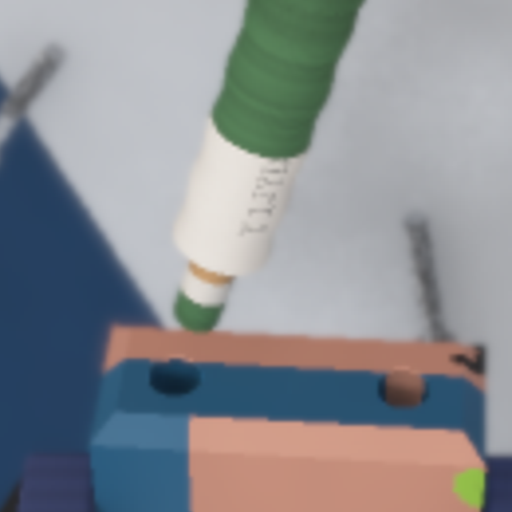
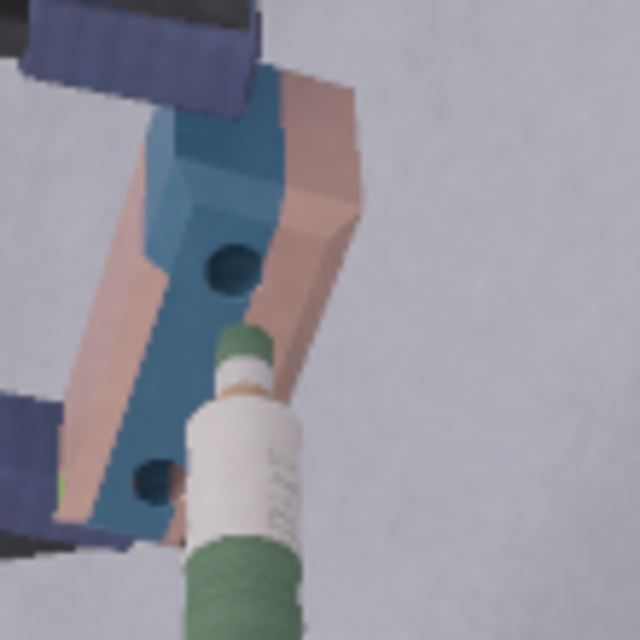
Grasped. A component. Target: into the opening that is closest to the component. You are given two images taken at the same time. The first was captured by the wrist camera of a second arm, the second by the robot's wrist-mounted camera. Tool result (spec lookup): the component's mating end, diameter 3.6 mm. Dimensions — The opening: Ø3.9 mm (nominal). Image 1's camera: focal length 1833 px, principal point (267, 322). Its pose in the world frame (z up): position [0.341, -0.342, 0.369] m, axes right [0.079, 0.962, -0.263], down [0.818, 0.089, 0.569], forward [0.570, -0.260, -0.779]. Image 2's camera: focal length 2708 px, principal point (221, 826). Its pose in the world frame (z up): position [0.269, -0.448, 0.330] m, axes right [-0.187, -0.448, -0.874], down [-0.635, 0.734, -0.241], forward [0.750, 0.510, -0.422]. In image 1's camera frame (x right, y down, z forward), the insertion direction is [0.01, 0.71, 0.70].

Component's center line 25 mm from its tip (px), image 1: (290, 43)

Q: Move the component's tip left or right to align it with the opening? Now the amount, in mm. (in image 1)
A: Left, 1.8 mm

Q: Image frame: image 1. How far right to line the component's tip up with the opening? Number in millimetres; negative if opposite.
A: -1.8
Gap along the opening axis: 5.4 mm
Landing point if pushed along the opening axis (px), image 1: (197, 366)
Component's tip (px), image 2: (245, 341)
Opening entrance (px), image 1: (175, 376)
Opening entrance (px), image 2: (235, 271)

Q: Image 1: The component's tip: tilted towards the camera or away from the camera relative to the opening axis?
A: Towards

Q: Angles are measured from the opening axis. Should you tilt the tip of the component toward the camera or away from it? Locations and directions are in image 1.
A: away
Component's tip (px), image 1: (195, 316)
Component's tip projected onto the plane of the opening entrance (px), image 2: (244, 297)
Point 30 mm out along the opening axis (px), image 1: (155, 55)
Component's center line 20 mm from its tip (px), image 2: (243, 595)
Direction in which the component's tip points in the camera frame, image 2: [0.01, -0.86, 0.52]

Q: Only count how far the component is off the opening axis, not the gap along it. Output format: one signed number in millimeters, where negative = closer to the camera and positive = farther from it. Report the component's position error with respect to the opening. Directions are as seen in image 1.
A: 0.8

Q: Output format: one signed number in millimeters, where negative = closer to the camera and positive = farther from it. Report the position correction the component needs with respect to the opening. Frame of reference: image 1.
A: -0.8
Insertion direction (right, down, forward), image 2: [-0.01, -0.67, 0.74]

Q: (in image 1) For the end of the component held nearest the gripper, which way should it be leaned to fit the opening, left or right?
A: left

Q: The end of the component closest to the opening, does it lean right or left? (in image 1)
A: It leans left.
